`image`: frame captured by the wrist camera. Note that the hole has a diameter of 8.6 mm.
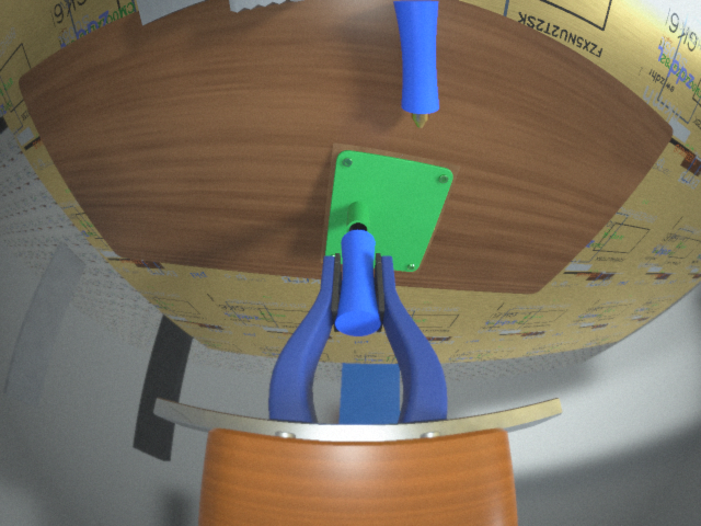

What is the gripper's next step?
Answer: It's lined up and straight, so push it straight in.
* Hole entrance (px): (358, 230)
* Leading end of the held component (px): (357, 231)
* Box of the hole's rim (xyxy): [349, 222, 367, 237]
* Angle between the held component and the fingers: 5 degrees
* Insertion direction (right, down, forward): [0.00, -0.67, 0.74]
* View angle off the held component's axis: 36 degrees
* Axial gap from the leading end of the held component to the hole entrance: 1.4 mm
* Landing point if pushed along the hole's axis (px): (357, 229)
